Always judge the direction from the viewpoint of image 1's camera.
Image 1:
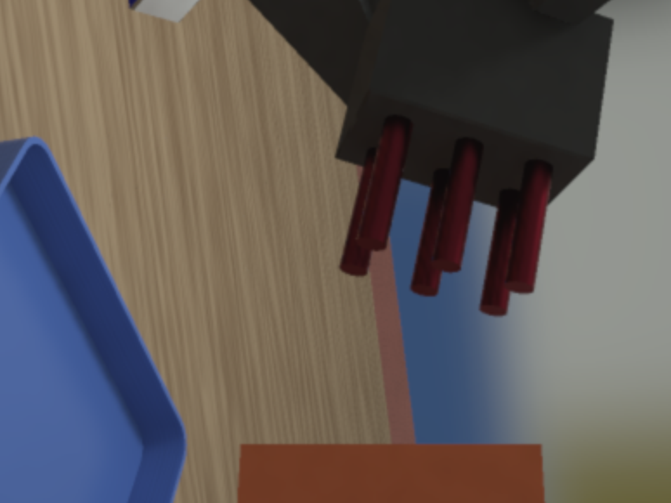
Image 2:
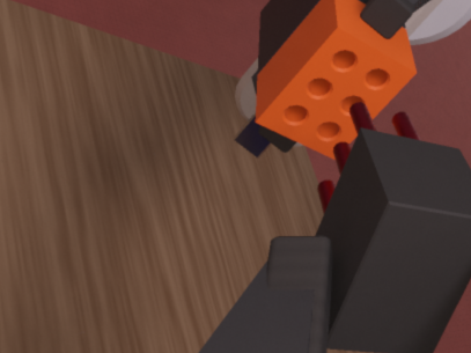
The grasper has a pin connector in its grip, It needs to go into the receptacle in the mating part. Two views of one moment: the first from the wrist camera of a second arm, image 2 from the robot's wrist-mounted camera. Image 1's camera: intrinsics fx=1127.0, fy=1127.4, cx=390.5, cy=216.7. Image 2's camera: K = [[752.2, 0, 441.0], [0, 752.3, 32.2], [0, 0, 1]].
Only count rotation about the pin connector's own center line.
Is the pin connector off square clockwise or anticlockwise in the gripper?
anticlockwise
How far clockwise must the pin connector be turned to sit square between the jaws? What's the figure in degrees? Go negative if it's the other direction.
23
